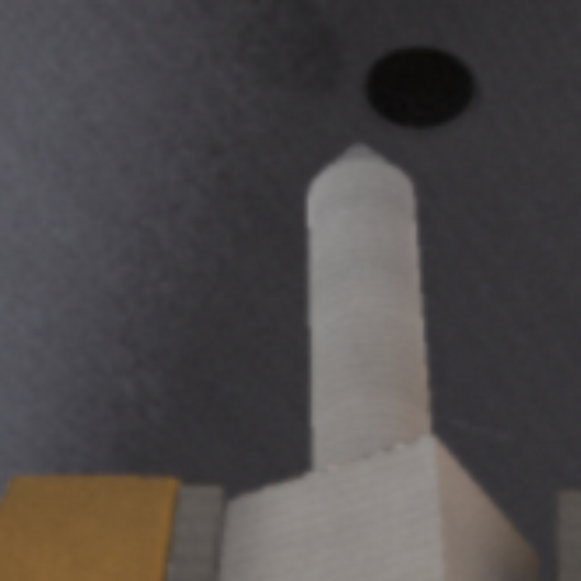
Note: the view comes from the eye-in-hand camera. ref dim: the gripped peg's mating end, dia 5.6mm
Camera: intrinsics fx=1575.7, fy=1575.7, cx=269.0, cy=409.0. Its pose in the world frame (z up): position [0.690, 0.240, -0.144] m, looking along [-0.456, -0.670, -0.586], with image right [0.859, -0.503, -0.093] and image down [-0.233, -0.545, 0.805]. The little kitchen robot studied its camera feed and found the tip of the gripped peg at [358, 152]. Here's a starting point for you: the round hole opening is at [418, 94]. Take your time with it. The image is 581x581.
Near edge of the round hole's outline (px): [422, 52]
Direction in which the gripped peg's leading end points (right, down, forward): [0.00, -0.80, 0.59]
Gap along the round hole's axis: 3 mm
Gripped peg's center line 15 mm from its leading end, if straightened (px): [340, 368]
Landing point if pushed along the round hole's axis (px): [361, 117]

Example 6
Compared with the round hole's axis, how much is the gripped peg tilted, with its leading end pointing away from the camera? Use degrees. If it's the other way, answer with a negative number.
+0.4

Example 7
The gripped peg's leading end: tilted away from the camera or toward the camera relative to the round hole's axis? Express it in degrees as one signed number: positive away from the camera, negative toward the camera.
+0.4

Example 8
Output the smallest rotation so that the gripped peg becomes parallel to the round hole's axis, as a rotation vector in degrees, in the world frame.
[-2, -5, 0]

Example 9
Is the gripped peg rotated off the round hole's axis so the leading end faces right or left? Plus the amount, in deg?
5.2° left

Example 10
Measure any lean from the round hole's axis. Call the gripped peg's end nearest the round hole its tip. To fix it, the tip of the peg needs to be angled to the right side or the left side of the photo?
It needs to be angled to the right side.

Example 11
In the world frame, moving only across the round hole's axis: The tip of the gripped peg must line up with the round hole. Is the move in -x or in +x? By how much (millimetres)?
4 mm +x

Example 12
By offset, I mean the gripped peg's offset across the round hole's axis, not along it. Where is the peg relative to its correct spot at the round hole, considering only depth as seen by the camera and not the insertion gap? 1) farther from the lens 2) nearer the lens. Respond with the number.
1

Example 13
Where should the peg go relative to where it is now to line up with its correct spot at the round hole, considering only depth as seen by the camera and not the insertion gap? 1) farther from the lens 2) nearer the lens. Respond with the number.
2

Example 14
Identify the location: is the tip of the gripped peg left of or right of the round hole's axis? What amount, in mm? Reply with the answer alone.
3 mm left

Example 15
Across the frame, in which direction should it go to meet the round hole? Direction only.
right

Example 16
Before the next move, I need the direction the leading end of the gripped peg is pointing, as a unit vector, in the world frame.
[-0.08, 0.04, -1.00]

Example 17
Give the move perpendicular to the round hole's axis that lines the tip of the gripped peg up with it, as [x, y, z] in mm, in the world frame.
[3.6, 0.2, 0.0]
